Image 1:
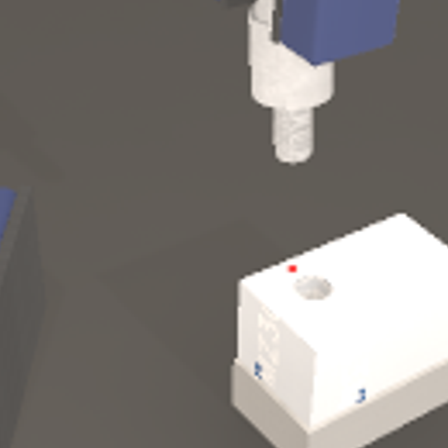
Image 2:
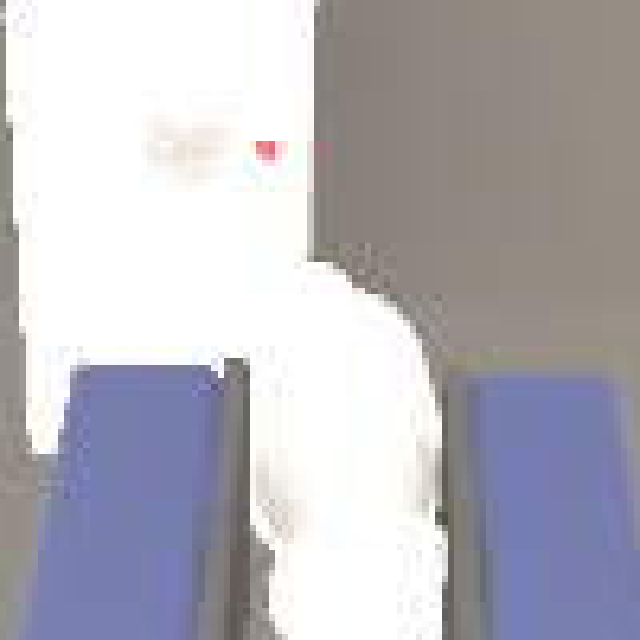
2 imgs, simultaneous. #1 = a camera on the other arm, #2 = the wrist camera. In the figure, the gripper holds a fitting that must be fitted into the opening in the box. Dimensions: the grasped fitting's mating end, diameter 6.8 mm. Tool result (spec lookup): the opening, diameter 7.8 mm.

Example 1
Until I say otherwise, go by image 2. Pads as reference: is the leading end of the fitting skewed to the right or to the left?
Left

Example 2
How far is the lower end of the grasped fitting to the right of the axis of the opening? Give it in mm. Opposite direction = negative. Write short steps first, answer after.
Leading end at (310, 296), opening at (189, 145)
Gap along the axis ≈ 23.6 mm
Pushed straight in, it lands at (316, 171)
Its miss has a component of 129.9 px to the right
Scale that way ≈ 11.67 px/mm
Offset = 129.9 / 11.67 = 11.1 mm
Final answer: 11.1

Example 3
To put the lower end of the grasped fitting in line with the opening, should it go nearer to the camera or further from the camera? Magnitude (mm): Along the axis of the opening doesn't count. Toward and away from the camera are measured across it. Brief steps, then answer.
Image 2: leading end at (310, 296), opening at (189, 145)
Image 1: leading end at (293, 155), opening at (312, 287)
Let g be the gap along the axis, d the offset away from image 2's camera, and s the offset to the right in image 2
s ≈ 11.1 mm
In image 2 it looks 9.5 mm out along the axis: 0.4 g + 0.91 d - 0.07 s = 9.5
In image 1 it looks 24.3 mm out along the axis: 0.78 g + 0.36 d + 0.51 s = 24.3
Solving: g = 23.4 mm, d = 1.0 mm
Final answer: Nearer, 1.0 mm

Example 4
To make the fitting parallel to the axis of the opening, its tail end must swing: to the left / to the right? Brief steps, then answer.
Leading end at (310, 296)
30 mm back along its center line: (350, 500)
If it were straight, that would be at (300, 502)
The difference has a component of 49.4 px to the right
At about 14.88 px/mm, that's 49.4 / 14.88 = 3.3 mm
Its tail end leans asin(3.3 / 30) = 6° that way, so its leading end points to the left
Final answer: Left
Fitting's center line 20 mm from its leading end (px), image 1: (291, 53)
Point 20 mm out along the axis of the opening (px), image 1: (320, 203)
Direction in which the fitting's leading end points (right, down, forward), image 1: [0.00, 0.79, 0.62]
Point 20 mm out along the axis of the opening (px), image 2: (171, 248)
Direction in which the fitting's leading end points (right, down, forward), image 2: [-0.15, -0.60, 0.79]
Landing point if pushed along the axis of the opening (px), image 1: (286, 255)
